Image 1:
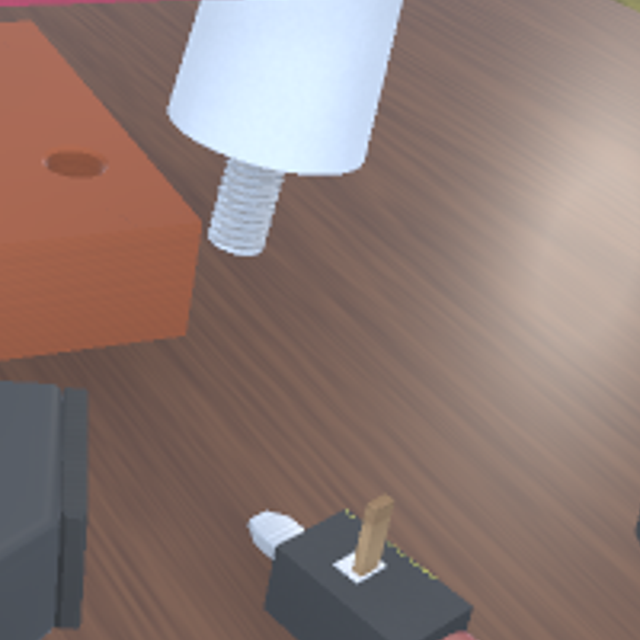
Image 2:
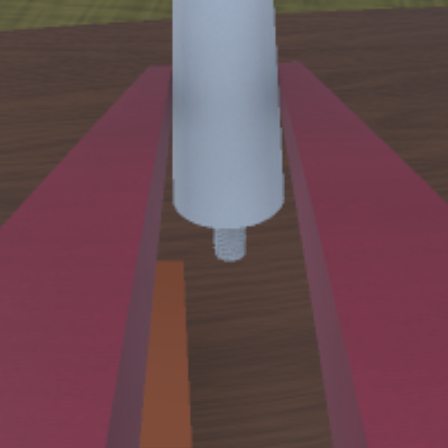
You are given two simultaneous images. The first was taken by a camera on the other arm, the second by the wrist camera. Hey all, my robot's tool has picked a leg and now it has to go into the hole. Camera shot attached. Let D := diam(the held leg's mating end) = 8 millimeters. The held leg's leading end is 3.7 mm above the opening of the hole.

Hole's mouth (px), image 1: (75, 161)
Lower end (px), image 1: (234, 242)
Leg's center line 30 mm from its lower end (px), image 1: (291, 37)
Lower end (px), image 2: (230, 252)
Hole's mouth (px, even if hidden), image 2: (97, 296)
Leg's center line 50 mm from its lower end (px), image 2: (224, 66)
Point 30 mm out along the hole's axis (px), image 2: (84, 204)
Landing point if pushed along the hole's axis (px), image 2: (229, 262)
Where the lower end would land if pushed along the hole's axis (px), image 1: (231, 265)

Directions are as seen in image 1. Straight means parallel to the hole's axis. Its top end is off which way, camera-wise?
Away from the camera.

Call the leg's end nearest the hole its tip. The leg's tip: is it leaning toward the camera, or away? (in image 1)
toward

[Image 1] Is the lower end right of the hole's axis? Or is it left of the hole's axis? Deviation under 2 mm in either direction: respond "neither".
Right

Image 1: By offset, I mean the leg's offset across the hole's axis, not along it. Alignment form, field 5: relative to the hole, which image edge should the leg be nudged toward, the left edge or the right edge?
Left edge

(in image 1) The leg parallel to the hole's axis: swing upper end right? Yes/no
No

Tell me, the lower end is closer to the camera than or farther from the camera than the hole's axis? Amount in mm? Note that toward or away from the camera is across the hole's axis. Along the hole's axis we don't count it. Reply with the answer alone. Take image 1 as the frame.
Closer, 24 mm

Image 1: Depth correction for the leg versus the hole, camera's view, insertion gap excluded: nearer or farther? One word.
farther

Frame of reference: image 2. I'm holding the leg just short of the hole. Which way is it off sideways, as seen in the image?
Right.

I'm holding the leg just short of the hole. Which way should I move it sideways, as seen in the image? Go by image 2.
Left.
